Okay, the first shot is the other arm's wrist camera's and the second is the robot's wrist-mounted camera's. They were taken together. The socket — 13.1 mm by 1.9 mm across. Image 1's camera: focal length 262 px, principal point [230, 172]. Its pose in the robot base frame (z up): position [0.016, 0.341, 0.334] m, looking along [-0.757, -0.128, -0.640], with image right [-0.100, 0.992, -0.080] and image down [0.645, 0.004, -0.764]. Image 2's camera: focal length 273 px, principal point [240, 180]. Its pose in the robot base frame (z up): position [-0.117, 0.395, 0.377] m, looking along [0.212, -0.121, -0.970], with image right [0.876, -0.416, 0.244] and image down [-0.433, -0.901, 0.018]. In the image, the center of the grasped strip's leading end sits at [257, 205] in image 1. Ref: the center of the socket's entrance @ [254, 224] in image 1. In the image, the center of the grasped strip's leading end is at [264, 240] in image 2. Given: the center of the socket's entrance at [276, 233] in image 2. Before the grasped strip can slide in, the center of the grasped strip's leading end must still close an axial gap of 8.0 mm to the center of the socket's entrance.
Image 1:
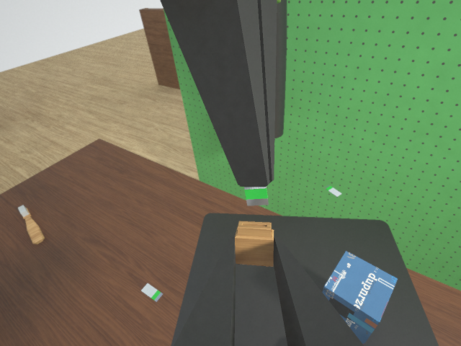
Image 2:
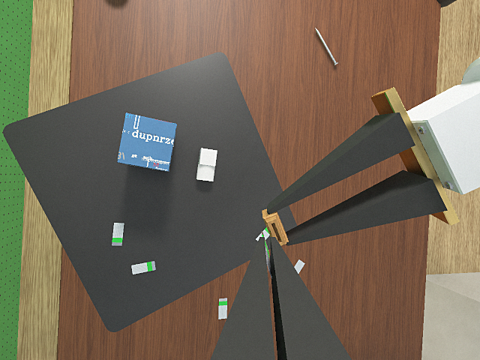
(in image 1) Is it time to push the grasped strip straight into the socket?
No. Tilt the grasped strip's back end 8° to the right, pivoting on its tip. Turn it 5° anticlockwise, as seen from its back end. Move the grasped strip 2.0 mm to the left and 7.4 mm nearer to the camera. Then push it straight in.
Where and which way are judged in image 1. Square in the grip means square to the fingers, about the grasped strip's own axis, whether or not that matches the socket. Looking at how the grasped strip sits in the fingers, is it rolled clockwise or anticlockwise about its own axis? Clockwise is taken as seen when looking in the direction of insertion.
anticlockwise
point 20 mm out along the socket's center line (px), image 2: [279, 246]
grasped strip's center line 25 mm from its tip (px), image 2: [268, 265]
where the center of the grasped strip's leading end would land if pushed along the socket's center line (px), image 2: [264, 235]
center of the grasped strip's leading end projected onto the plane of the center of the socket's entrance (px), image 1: [258, 217]
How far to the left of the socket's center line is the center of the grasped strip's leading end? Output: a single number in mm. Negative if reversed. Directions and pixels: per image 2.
7.7
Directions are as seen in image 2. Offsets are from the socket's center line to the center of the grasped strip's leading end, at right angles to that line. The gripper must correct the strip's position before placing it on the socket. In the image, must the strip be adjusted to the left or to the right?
To the right
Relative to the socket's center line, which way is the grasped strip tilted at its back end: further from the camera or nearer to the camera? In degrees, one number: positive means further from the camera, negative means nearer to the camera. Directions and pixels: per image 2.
8
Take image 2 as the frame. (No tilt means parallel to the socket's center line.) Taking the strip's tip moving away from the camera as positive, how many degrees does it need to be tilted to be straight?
8°
